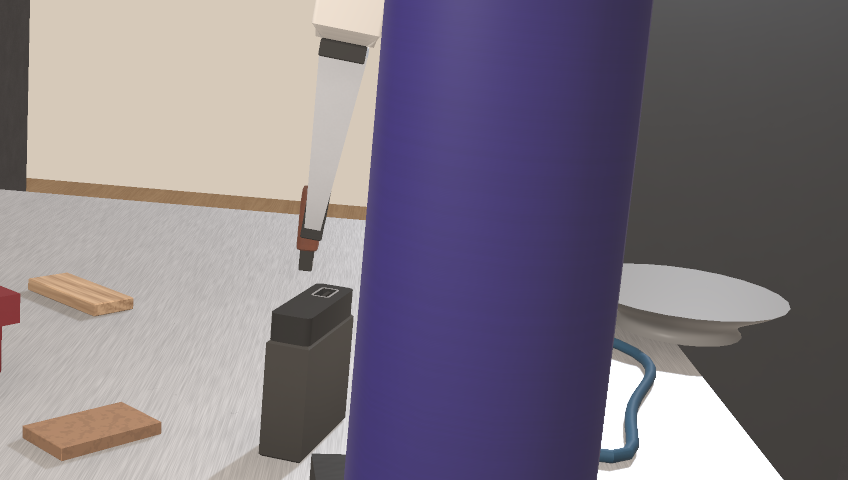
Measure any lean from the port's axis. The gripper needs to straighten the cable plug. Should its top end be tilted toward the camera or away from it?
toward

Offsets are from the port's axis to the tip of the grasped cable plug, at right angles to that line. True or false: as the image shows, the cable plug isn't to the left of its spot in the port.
False

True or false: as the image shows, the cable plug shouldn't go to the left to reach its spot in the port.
True

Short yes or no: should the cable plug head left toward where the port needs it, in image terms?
No

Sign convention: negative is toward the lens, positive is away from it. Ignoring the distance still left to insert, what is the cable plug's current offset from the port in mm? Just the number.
12.0

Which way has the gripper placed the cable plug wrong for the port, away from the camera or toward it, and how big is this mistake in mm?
Away from the camera, 12.0 mm.

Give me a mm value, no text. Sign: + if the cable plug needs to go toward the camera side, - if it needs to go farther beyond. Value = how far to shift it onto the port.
12.0
